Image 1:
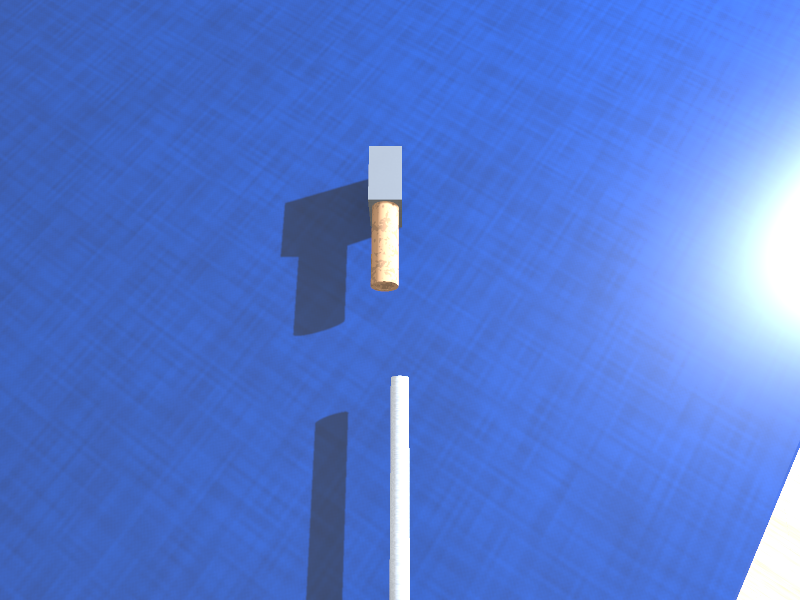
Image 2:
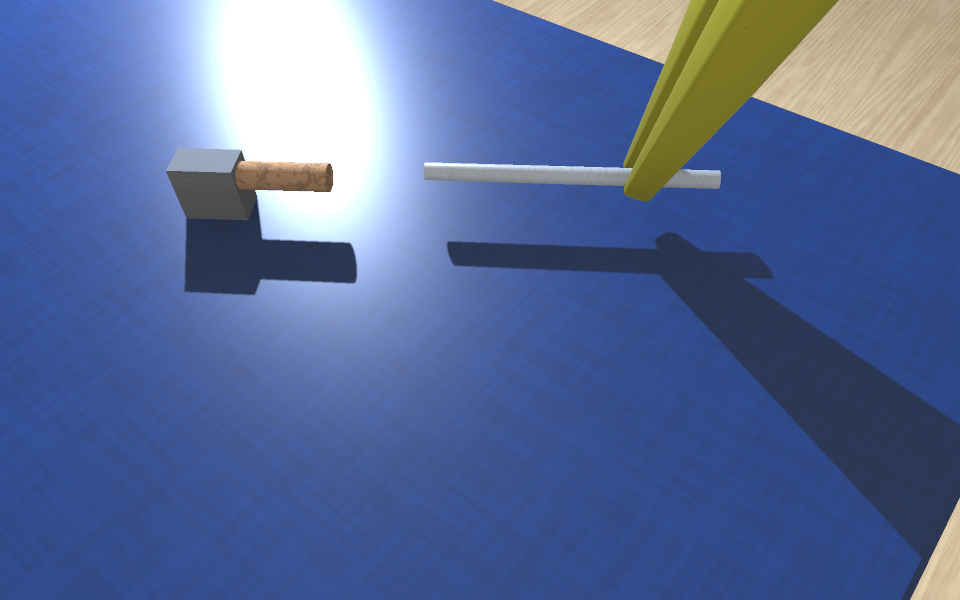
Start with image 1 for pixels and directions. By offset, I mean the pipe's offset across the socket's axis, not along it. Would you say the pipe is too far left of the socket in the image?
No
